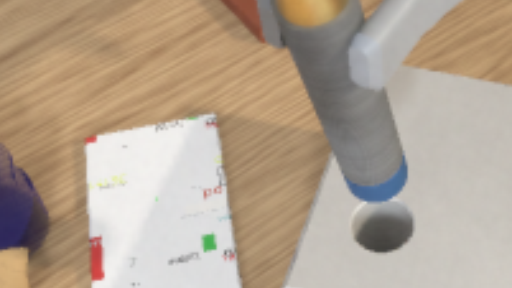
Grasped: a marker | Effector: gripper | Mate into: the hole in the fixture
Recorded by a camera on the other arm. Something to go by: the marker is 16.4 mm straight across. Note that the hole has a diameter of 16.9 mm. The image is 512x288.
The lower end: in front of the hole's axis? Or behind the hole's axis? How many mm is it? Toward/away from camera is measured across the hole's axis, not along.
behind, 3.0 mm

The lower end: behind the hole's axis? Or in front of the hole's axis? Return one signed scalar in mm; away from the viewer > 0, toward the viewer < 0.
3.0

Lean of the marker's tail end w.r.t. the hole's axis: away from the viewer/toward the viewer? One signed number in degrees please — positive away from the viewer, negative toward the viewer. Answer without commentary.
-8

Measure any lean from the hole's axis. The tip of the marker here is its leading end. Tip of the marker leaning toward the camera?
No

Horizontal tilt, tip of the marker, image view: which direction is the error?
Right

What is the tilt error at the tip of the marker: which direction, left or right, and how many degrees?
Right, 7°
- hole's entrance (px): x=382, y=224
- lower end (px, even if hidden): x=377, y=175
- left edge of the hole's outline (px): x=351, y=226
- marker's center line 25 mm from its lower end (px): x=361, y=131
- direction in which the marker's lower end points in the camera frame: [0.06, 0.52, 0.85]
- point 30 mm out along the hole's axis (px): x=379, y=162
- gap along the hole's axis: 19.7 mm
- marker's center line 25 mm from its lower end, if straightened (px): x=374, y=117
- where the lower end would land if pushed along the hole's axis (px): x=379, y=214
